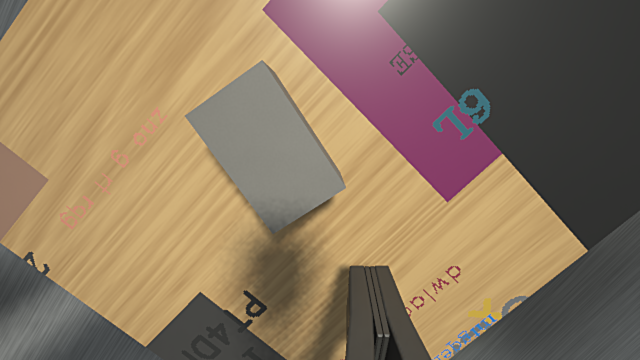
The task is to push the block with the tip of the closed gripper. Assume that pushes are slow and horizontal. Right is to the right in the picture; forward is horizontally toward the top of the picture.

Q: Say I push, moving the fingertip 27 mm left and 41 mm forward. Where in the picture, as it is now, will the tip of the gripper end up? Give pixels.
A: (297, 186)

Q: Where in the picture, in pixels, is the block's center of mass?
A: (273, 148)

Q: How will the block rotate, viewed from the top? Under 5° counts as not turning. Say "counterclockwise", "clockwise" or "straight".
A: straight

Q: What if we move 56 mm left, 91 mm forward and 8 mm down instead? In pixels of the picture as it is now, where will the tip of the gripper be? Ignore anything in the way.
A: (212, 41)

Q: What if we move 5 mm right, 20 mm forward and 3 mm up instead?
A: (384, 241)

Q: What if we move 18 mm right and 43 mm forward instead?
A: (421, 180)
